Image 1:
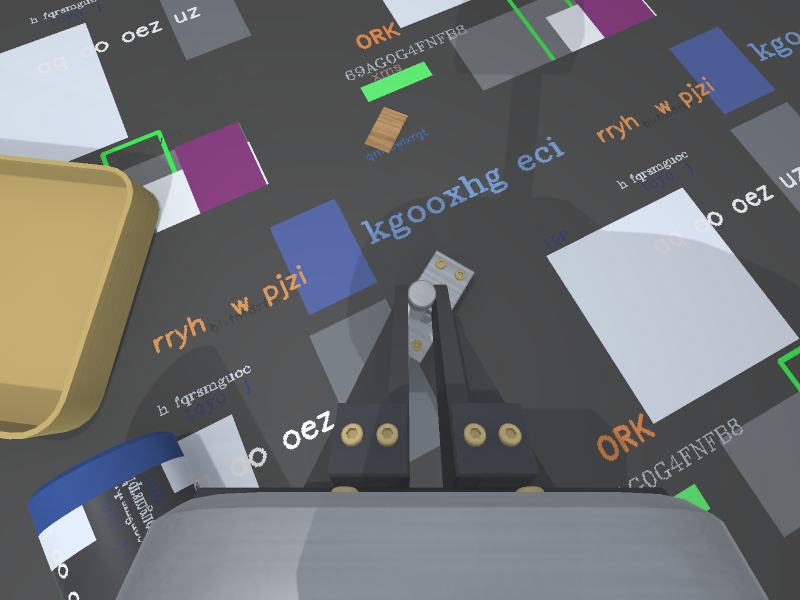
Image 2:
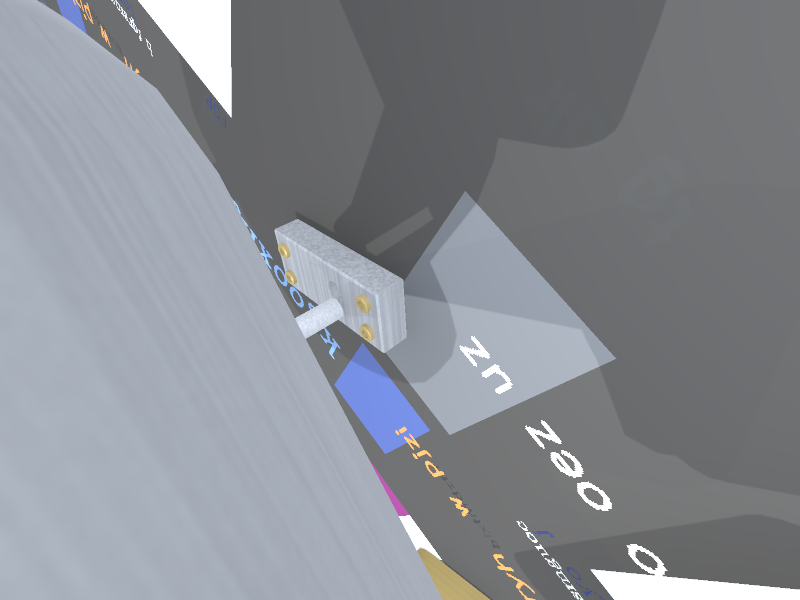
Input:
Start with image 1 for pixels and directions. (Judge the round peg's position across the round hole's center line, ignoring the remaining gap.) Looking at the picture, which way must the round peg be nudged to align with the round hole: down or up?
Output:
Down

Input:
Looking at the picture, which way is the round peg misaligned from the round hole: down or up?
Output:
Up

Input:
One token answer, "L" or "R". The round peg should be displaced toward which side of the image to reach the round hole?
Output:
R

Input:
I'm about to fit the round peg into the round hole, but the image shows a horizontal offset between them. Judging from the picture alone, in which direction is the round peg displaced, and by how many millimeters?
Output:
Left, 4 mm.

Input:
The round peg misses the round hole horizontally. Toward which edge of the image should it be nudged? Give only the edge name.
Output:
right
